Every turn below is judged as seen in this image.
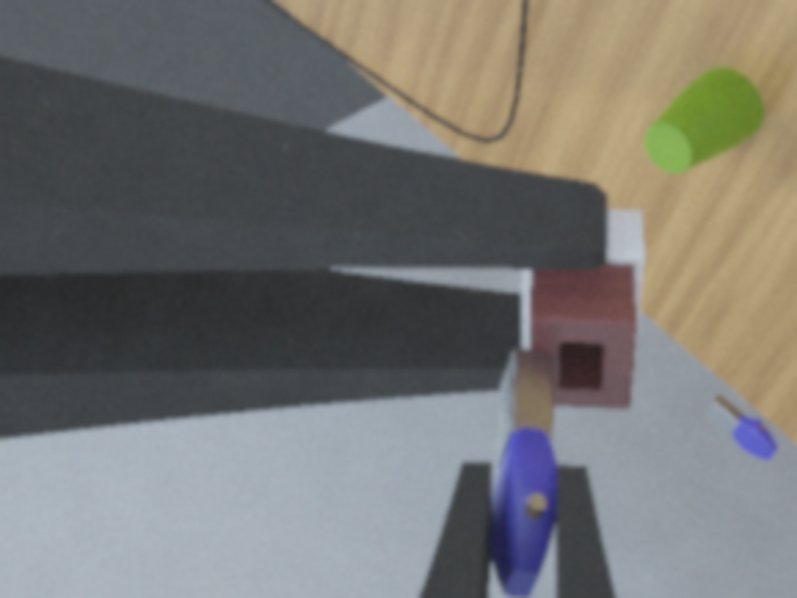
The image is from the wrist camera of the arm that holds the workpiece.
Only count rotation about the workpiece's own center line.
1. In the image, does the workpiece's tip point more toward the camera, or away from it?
away

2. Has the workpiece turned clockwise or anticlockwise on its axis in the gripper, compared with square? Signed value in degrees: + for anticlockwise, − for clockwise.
-12.2

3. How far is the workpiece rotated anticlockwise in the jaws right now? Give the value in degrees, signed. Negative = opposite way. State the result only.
-12.2
